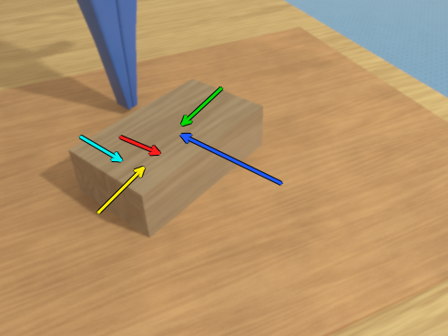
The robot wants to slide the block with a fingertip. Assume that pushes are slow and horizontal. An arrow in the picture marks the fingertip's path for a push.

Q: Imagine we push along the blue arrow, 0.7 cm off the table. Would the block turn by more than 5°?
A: Yes.
